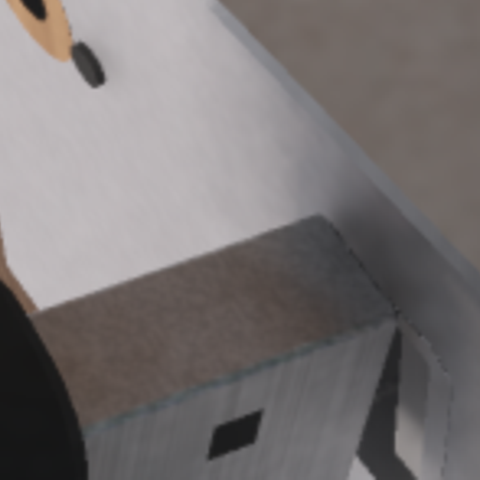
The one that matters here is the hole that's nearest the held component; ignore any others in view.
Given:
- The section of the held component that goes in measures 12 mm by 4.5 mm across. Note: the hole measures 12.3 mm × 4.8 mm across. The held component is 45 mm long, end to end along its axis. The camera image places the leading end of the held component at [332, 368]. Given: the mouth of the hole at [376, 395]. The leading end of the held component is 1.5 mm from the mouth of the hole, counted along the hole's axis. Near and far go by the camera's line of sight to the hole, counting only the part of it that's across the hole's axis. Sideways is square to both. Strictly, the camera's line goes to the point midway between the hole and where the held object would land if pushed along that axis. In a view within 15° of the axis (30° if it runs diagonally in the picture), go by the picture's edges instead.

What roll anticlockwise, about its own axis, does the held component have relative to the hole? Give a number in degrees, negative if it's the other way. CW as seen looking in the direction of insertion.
1
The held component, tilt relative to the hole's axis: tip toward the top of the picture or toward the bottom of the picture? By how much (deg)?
down, 10°
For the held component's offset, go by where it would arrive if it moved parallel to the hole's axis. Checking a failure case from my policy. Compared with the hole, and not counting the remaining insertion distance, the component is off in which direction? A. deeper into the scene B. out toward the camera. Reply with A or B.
B
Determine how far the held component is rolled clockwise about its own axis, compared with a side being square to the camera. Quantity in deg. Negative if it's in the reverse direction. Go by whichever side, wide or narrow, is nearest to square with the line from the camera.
-27
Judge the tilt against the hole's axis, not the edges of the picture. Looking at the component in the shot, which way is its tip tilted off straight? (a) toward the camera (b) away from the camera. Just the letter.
b
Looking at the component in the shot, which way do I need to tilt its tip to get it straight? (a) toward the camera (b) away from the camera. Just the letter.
a
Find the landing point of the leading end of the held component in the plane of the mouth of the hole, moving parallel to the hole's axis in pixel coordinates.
[367, 345]
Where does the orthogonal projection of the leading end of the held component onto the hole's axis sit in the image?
[342, 417]
